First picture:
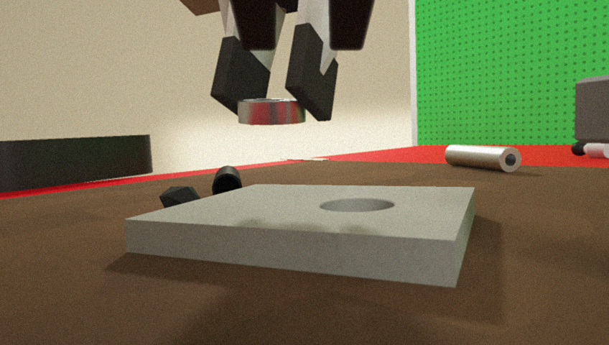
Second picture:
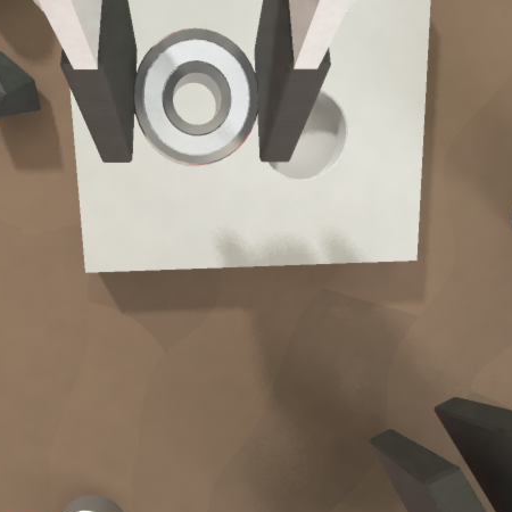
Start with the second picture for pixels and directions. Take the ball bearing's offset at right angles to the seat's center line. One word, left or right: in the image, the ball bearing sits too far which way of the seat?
left

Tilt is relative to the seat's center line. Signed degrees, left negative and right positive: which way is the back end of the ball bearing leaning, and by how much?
+5°

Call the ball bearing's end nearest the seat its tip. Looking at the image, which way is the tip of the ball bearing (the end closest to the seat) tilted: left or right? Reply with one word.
left

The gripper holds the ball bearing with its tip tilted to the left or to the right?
The tip is tilted to the left.

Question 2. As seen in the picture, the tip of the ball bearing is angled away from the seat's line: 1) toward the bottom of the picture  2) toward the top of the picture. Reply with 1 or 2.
2

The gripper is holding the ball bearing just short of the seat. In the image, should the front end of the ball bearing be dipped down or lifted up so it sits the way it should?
down
